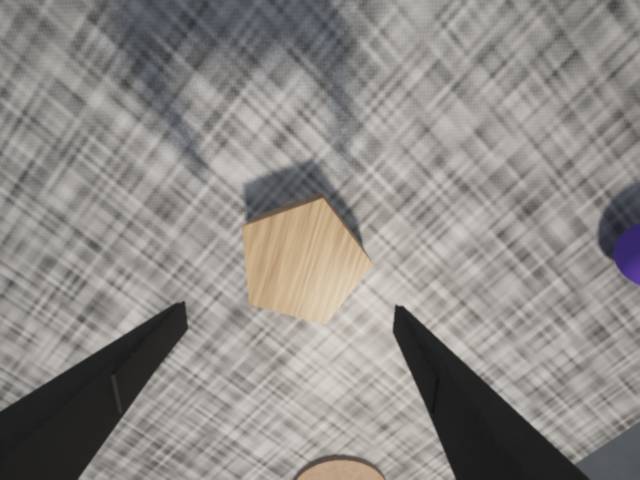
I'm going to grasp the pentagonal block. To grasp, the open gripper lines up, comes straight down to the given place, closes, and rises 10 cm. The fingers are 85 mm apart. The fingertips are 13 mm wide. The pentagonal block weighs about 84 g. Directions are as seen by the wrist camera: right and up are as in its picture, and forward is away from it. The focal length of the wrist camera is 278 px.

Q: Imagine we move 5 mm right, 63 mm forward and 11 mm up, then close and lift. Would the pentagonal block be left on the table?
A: No.

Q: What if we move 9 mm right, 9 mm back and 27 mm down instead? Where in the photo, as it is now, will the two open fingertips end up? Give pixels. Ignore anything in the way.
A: (197, 392) and (422, 395)

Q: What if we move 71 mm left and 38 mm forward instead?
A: (90, 296) and (245, 298)
